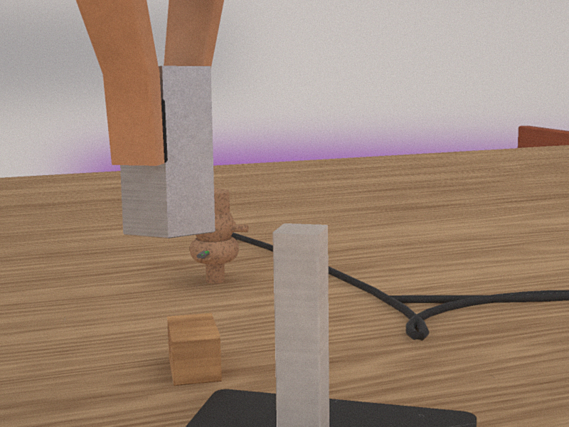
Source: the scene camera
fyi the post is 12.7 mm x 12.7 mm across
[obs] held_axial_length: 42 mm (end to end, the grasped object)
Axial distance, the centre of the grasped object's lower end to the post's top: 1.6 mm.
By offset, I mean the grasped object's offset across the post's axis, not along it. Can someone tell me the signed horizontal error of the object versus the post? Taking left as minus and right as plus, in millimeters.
-34.8 mm

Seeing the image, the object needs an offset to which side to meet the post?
The right

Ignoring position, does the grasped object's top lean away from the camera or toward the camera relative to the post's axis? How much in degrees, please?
Away, 2.0 degrees

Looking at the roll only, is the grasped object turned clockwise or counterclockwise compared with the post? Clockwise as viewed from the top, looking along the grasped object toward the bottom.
Clockwise

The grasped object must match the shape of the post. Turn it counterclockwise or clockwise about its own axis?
Counterclockwise

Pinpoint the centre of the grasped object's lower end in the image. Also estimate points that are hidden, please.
(170, 229)

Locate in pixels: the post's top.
(300, 228)

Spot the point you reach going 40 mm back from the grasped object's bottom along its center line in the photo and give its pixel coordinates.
(165, 75)

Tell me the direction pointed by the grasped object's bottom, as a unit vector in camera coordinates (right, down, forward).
[0.01, 0.99, 0.16]

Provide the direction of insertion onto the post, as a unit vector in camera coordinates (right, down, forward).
[0.02, 0.98, 0.19]

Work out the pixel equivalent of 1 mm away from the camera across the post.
0.8

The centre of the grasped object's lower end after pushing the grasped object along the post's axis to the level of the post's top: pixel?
(170, 235)

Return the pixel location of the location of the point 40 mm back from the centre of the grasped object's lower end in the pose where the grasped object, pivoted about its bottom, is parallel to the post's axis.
(163, 75)

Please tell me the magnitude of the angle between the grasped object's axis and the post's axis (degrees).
2.1 degrees
